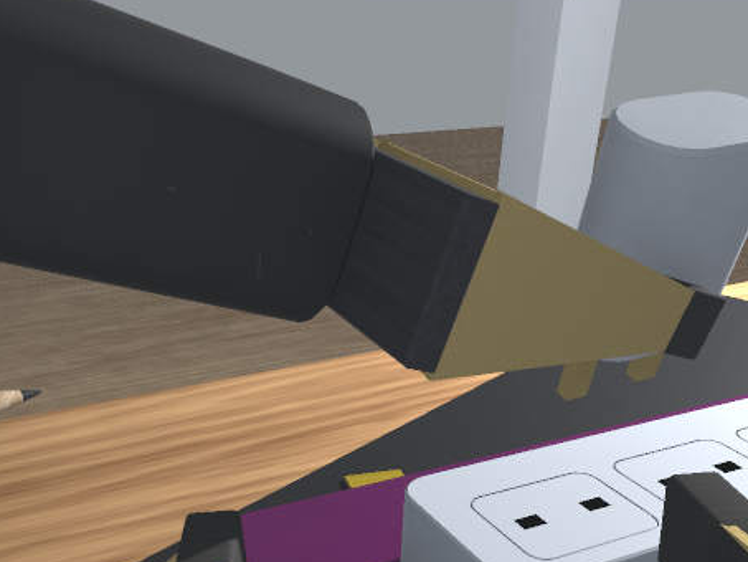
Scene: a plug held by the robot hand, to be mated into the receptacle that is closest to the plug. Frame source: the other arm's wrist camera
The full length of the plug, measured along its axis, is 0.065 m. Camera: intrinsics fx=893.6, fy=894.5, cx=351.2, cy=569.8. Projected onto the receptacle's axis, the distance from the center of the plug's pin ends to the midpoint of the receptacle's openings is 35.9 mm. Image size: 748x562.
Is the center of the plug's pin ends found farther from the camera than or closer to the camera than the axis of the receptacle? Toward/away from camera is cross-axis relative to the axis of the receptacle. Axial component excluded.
Farther
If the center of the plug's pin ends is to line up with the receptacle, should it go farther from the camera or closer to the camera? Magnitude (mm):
Closer, 4.5 mm
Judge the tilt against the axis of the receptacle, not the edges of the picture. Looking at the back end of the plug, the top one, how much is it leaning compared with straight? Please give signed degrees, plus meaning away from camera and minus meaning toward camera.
-12.4°
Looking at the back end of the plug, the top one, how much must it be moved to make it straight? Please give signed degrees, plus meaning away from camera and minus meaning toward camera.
+12.4°
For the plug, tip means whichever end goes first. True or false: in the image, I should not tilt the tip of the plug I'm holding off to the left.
True
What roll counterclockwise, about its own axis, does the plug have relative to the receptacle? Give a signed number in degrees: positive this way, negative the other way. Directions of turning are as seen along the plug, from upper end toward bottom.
0.0
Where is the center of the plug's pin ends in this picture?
(605, 385)
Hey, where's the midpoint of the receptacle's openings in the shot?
(563, 512)
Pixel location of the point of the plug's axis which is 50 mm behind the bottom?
(675, 193)
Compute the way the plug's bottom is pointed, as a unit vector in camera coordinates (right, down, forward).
[-0.08, 0.66, 0.75]
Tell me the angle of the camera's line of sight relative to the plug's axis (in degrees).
56.1 degrees
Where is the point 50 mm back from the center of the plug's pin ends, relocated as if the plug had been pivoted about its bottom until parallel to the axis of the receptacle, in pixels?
(647, 173)
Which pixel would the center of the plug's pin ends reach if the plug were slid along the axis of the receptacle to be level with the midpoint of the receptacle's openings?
(581, 507)
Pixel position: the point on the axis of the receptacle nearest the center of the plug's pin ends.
(585, 389)
